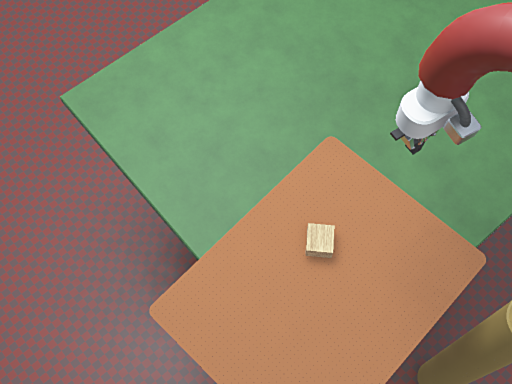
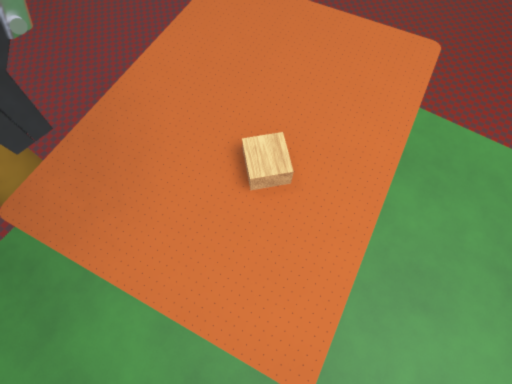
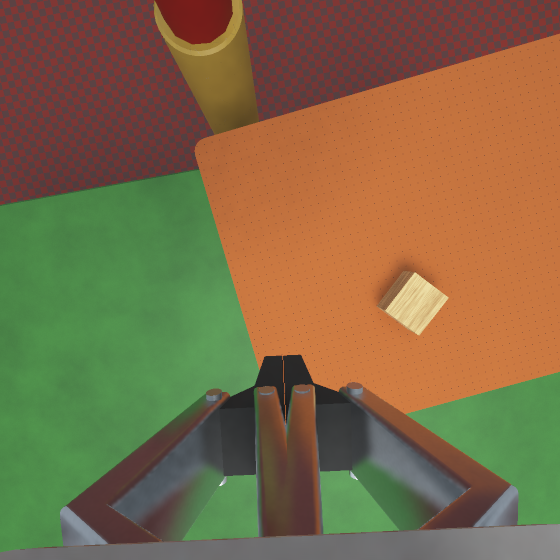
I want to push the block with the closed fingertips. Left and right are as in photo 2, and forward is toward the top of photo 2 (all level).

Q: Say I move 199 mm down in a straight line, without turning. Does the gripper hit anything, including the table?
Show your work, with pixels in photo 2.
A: Path of the gripper's tip: (21, 127) to (163, 253)
Height above the table: 218 mm to 20 mm
Nothing is in the way.
Answer: No
